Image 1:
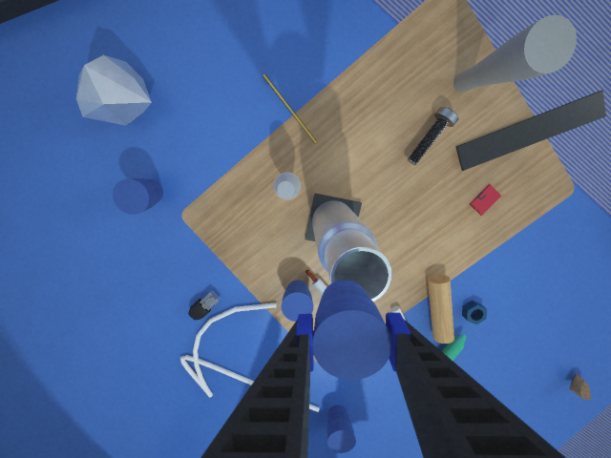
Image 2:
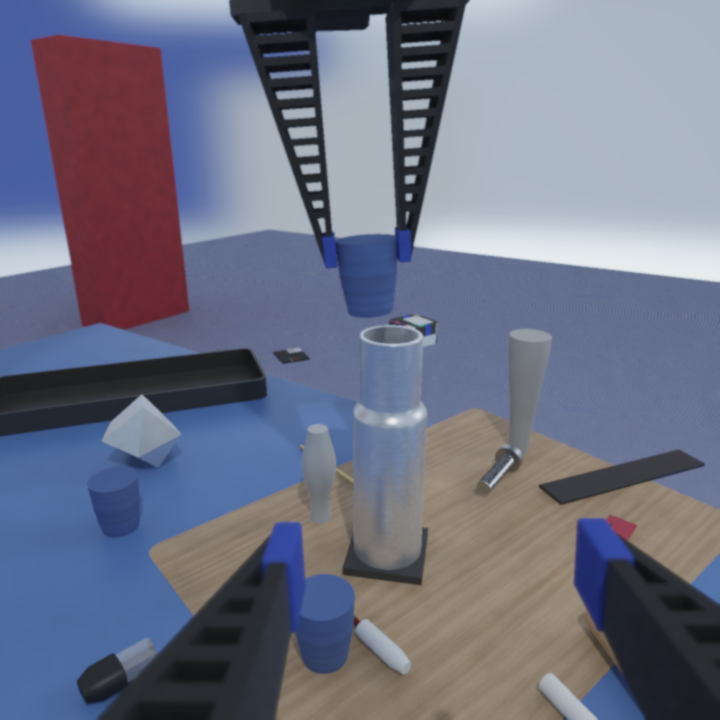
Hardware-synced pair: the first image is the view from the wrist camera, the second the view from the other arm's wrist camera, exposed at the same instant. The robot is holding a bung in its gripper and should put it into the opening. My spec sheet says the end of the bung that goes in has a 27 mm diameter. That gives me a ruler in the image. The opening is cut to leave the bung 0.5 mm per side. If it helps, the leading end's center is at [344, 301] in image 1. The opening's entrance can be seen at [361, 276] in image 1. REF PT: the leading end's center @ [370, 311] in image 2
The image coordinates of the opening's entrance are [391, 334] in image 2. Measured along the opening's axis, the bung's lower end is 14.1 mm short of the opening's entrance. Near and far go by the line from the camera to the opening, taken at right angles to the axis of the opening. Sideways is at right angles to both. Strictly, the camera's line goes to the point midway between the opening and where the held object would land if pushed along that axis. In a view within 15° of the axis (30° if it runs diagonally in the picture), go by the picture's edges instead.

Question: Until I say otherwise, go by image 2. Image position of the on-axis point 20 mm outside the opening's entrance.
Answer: [391, 296]
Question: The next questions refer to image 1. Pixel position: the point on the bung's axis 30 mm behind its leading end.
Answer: [350, 338]
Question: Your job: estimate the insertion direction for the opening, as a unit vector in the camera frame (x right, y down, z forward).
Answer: [-0.02, -0.24, 0.97]
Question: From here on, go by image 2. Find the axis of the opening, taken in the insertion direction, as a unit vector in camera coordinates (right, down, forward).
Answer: [0.01, 0.93, 0.36]
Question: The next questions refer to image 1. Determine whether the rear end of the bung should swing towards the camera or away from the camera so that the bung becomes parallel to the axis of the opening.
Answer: away
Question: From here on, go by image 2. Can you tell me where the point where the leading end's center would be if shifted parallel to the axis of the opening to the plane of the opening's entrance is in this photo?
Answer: [370, 339]
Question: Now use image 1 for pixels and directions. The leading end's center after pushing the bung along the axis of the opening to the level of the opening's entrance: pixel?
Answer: [340, 288]
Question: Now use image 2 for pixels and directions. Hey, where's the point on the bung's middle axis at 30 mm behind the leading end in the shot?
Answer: [366, 249]
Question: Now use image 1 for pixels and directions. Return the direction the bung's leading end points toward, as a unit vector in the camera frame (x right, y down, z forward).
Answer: [0.04, -0.24, 0.97]
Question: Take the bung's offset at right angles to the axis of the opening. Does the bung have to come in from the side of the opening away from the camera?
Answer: Yes
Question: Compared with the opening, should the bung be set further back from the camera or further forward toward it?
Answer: Further forward
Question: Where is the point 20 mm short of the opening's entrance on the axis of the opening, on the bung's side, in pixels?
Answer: [370, 294]
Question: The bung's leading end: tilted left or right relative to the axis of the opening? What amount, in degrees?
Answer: right, 3°
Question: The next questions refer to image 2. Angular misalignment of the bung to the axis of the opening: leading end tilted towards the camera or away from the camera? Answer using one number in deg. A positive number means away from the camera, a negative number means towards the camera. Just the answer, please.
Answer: 0
